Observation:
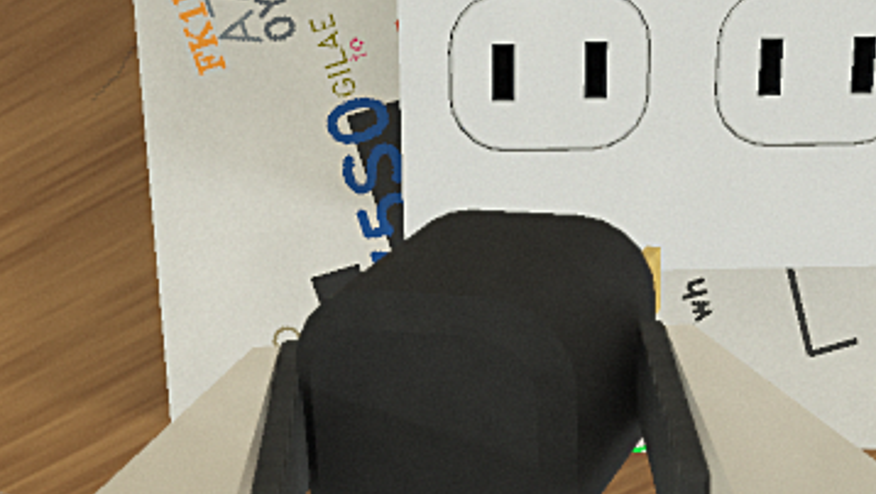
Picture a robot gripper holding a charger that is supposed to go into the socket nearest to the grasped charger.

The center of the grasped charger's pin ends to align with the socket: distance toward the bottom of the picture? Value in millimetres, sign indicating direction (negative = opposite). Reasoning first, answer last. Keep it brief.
Leading end at [592, 272], socket at [549, 71]
Gap along the axis ≈ 79.8 mm
Pushed straight in, it lands at [548, 83]
Its miss has a component of 11.8 px toward the bottom of the picture
Scale that way ≈ 7.27 px/mm
Offset = 11.8 / 7.27 = 1.6 mm
Answer: -1.6
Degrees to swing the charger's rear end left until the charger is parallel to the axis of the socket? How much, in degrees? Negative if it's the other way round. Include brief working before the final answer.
Leading end at [592, 272]
30 mm back along its center line: [492, 374]
If it were straight, that would be at [619, 387]
The difference has a component of 125.4 px left
At about 11.71 px/mm, that's 125.4 / 11.71 = 10.7 mm
Its rear end leans asin(10.7 / 30) = 21° that way, so its leading end points right
Answer: -21
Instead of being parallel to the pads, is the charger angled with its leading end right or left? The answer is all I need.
right
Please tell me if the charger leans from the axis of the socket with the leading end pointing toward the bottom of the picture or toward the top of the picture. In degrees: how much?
1° down
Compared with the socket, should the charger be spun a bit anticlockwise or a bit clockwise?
clockwise
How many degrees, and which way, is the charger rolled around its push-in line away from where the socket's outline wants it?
2° counterclockwise.
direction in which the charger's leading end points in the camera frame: [0.36, -0.40, 0.84]
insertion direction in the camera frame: [0.01, -0.45, 0.90]
